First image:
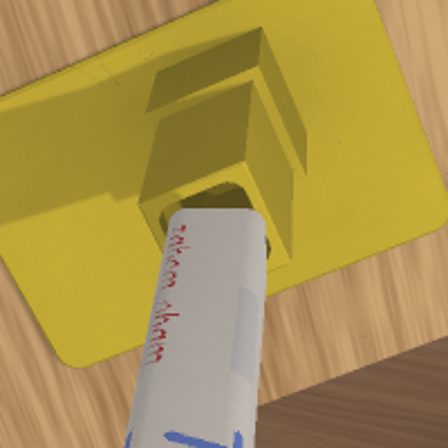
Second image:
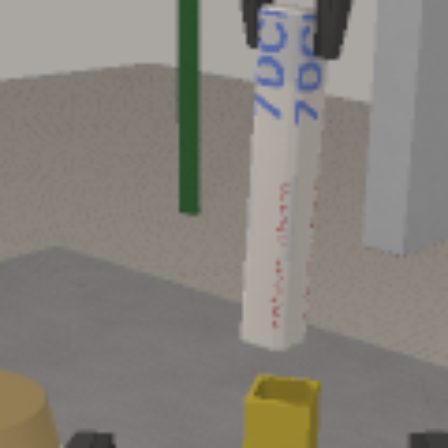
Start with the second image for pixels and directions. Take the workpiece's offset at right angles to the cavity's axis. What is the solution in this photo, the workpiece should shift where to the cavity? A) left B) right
B
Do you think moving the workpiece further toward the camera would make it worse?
Yes
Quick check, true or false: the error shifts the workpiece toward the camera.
True
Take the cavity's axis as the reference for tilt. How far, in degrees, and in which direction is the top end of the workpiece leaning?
2° to the right
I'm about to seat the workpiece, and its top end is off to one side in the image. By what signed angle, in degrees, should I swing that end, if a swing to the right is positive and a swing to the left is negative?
-2°
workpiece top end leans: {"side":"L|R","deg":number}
{"side":"R","deg":2}
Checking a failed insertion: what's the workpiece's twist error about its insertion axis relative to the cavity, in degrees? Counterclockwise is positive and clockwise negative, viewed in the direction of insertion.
-23°
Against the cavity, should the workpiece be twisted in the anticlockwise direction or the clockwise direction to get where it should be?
anticlockwise
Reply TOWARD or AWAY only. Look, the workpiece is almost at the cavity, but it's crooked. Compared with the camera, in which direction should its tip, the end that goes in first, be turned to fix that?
AWAY
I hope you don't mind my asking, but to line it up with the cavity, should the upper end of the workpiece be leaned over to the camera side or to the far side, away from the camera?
Camera side
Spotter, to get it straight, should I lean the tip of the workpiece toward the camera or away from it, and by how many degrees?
Away from the camera, 2°
